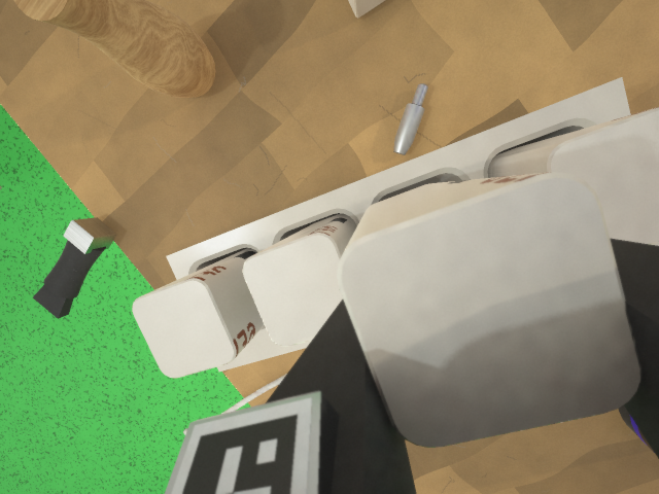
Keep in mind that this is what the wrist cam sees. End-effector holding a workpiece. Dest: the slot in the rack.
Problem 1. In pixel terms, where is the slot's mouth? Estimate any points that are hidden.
(428,227)
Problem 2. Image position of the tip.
(411,232)
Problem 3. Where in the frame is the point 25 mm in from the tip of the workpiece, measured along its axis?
(420,244)
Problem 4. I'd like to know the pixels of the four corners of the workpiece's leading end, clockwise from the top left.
(362,209), (438,181), (462,256), (387,279)
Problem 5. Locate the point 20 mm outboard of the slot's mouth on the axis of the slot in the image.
(436,236)
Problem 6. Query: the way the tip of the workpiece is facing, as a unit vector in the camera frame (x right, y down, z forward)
[0.14, -0.20, 0.97]
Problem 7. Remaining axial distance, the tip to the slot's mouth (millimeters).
Can't tell exactly from nearly end-on: roughly 0 to 8 mm. A look from the side would help.
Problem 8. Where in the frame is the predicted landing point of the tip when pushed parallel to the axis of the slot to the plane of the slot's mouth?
(411,231)
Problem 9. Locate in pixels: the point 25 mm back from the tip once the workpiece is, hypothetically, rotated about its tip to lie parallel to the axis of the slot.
(418,244)
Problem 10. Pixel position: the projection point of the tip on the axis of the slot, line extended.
(428,228)
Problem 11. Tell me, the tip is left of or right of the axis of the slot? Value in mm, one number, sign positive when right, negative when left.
-6
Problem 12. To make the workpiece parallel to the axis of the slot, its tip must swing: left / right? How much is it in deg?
Right, 2 deg
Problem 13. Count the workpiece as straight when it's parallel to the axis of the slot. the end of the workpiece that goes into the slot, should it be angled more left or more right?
right
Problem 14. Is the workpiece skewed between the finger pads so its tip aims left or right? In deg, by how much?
Left, 2 deg
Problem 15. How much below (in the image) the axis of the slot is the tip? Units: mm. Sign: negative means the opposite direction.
+2
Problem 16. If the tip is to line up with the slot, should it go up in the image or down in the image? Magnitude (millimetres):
Up, 2 mm
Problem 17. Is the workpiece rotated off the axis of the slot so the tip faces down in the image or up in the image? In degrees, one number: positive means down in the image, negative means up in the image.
+1
